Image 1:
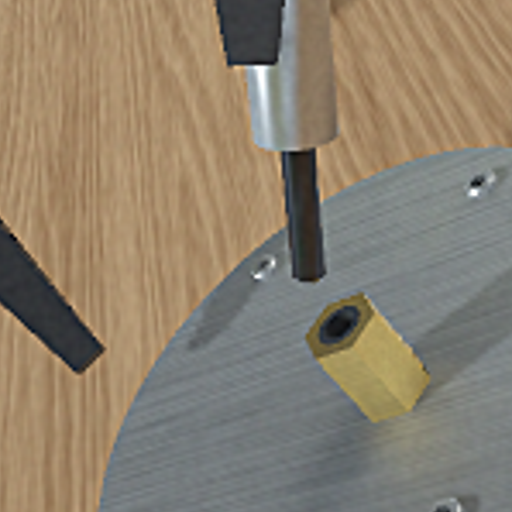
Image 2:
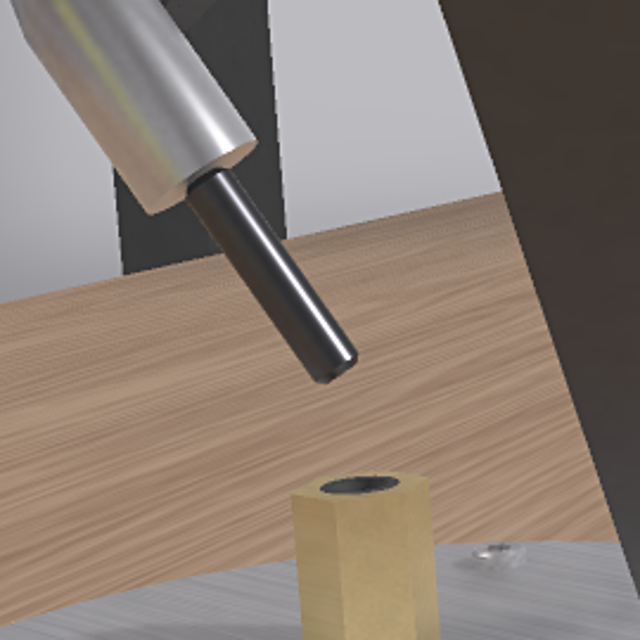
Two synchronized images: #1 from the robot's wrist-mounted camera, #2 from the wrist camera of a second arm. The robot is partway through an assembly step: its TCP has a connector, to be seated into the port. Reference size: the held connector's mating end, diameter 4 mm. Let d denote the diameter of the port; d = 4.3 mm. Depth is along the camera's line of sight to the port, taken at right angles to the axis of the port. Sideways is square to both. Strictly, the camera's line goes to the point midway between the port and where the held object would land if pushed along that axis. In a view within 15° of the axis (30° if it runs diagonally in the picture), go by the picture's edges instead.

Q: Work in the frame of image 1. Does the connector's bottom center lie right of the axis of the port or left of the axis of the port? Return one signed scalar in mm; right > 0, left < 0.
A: 1.0

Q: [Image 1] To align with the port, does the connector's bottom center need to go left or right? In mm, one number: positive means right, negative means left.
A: -1.0

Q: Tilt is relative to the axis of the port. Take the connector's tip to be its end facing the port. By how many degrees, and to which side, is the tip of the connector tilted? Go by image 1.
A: 32° to the left

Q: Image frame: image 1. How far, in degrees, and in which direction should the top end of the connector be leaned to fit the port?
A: 32° to the left

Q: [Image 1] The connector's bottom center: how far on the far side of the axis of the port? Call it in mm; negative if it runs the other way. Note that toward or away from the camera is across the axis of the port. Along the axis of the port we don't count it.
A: -1.1
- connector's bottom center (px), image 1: x=309, y=278
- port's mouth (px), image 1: x=339, y=325
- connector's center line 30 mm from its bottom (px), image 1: x=286, y=31
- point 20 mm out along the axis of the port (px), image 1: x=240, y=214
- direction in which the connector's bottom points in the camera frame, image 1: [0.10, 0.92, 0.37]
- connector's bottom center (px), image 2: x=341, y=374
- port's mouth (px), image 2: x=360, y=485
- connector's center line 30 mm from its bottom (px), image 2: x=109, y=45
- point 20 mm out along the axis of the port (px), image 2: x=338, y=220
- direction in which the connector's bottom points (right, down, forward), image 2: [0.57, 0.82, 0.04]
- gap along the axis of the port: 8.3 mm
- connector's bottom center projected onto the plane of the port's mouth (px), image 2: x=350, y=482
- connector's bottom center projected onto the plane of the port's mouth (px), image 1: x=349, y=323

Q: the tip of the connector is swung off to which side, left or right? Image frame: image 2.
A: right

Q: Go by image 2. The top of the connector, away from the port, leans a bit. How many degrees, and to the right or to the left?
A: 30° to the left
